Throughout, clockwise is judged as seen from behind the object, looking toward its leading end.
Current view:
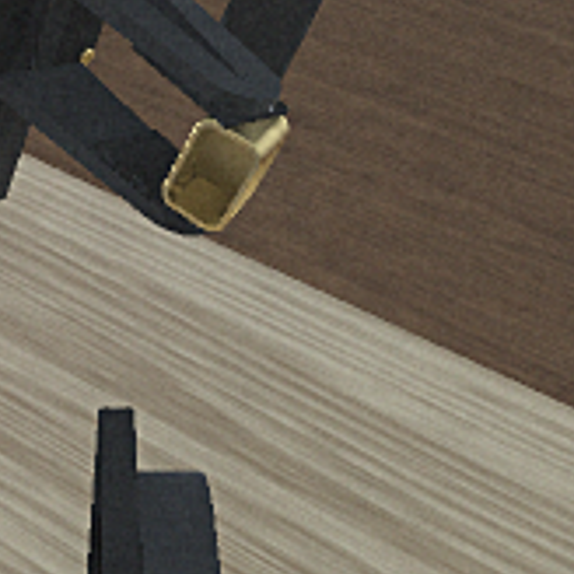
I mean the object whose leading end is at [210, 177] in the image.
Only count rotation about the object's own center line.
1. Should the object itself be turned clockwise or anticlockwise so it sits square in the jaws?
clockwise

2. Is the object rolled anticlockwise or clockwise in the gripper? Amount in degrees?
anticlockwise, 4 deg
